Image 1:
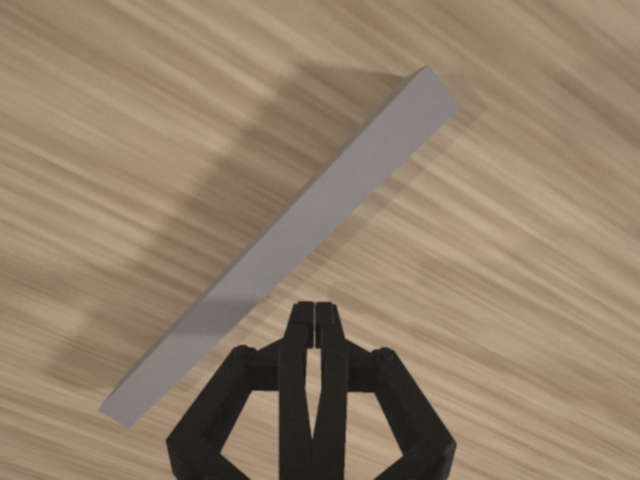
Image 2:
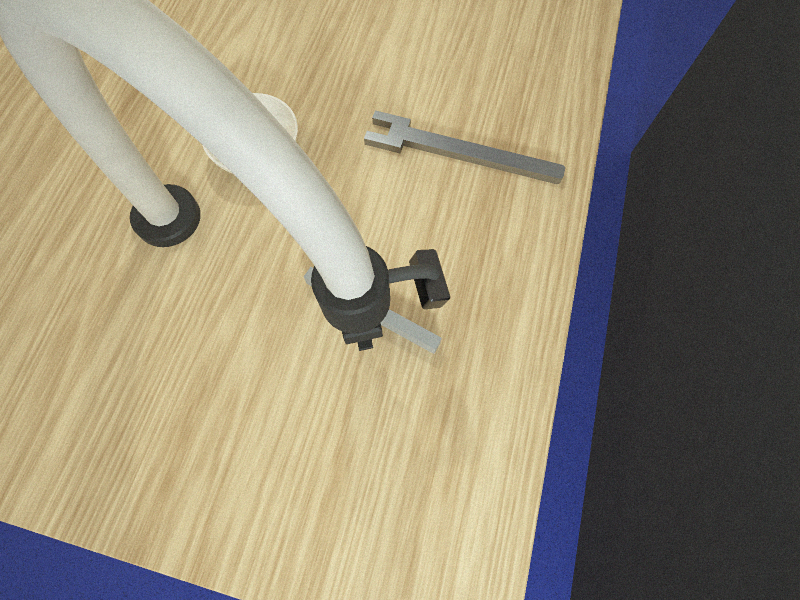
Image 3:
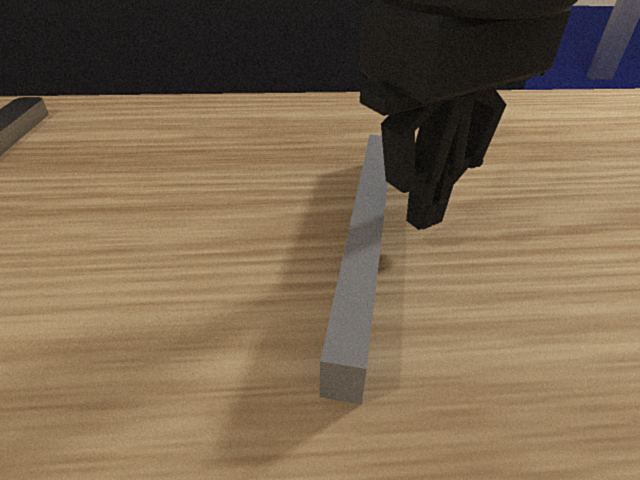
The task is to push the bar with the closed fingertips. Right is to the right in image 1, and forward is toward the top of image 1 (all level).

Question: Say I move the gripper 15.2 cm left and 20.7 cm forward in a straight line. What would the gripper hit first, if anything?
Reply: The bar
